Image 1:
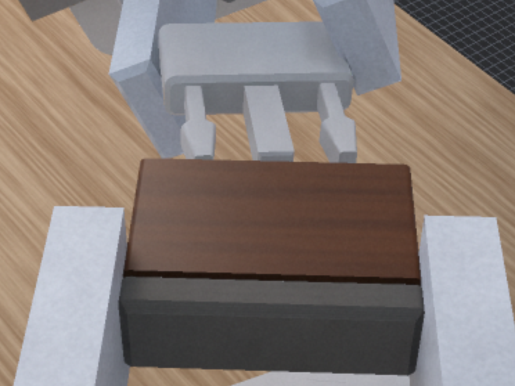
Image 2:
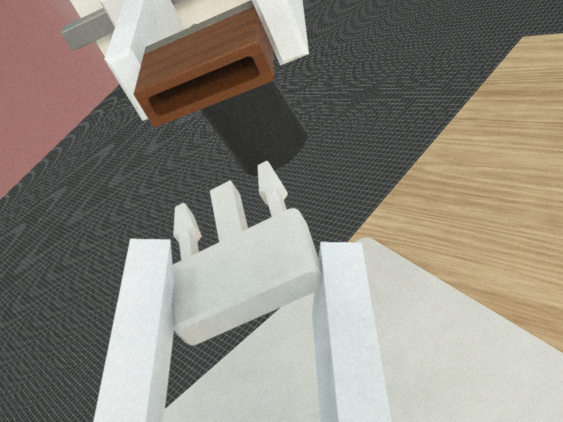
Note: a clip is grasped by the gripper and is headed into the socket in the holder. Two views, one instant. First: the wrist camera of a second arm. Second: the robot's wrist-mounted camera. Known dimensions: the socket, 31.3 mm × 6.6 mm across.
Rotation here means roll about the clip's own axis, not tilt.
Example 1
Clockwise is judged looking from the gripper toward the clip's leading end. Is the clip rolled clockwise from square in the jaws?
No
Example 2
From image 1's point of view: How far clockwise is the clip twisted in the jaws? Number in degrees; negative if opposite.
27
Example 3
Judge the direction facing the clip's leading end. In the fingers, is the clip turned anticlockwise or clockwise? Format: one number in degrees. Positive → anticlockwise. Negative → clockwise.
-27
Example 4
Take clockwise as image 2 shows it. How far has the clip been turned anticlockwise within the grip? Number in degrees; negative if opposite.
27
